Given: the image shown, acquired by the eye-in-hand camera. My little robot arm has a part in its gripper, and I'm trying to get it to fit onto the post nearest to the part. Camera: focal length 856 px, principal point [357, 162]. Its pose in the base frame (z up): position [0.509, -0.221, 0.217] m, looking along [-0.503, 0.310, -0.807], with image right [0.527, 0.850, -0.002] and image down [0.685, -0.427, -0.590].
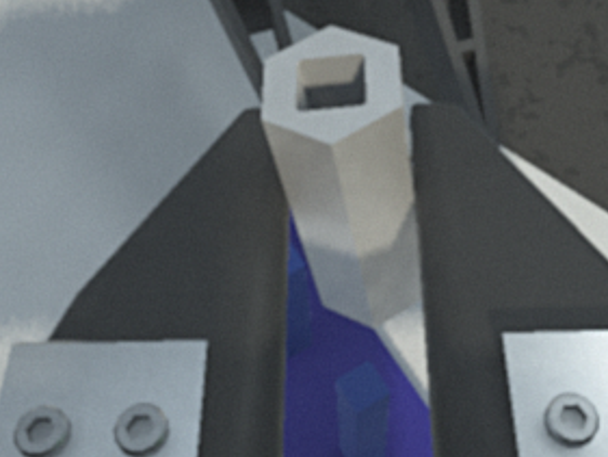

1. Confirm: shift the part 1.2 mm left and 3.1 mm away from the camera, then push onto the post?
No. That move goes the wrong way. Swing the part's tail end 7 degrees right, pivoting on its bottom. Roll it 31 degrees counterclockwise, as seen from its tail end. Shift the part 1.2 mm left and 3.1 mm towards the camera. Then push it straight on.
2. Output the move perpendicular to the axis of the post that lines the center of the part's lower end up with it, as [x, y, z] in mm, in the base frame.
[1.9, -2.7, 0.0]
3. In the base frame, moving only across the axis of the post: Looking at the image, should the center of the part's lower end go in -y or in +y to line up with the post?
-y
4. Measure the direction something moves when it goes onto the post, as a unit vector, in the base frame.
[0.00, 0.00, -1.00]
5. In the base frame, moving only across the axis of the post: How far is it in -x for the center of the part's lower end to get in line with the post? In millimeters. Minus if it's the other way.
-1.9
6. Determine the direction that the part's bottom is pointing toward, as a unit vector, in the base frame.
[0.07, 0.10, -0.99]
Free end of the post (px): [362, 386]
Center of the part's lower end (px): [373, 276]
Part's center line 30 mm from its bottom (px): [342, 134]
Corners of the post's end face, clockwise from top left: [335, 380], [369, 360], [390, 392], [356, 413]
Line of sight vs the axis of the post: 22 degrees
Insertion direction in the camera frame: [0.00, 0.59, 0.81]
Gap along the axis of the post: 30.1 mm
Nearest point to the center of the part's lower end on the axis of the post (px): [363, 297]
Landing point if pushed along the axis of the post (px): [370, 368]
